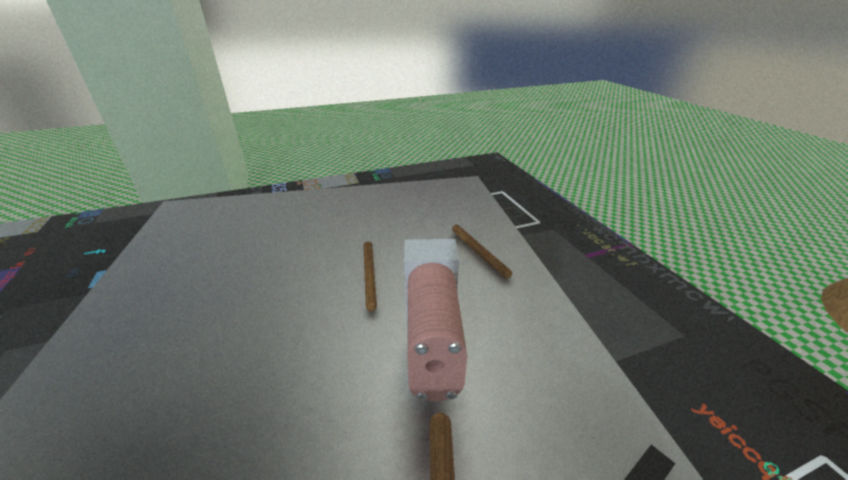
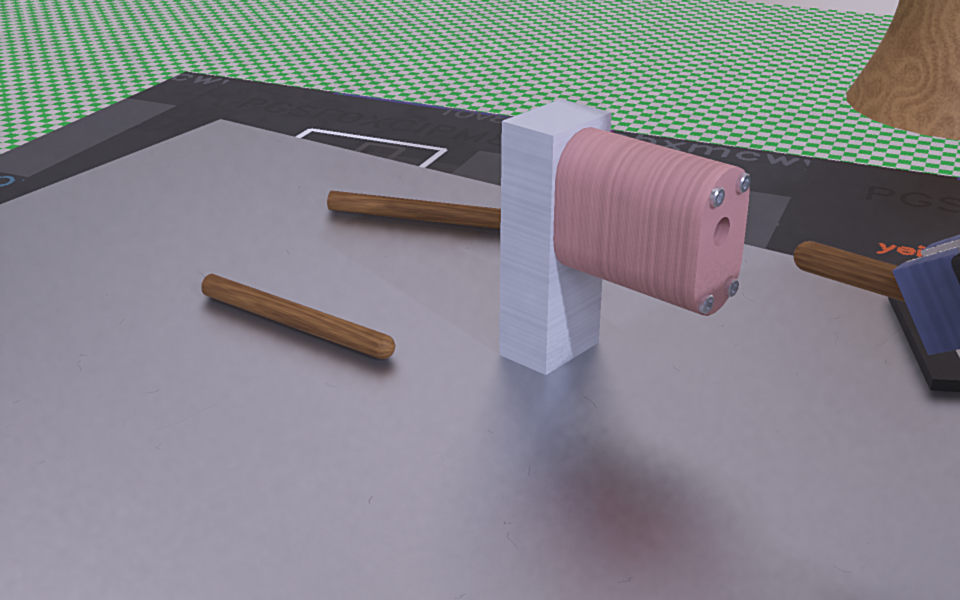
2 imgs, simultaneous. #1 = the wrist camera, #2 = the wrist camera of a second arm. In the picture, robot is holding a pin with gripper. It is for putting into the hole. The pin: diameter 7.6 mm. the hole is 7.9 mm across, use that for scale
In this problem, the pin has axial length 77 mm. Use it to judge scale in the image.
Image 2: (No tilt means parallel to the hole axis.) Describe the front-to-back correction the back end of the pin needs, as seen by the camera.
Leaning away from the camera
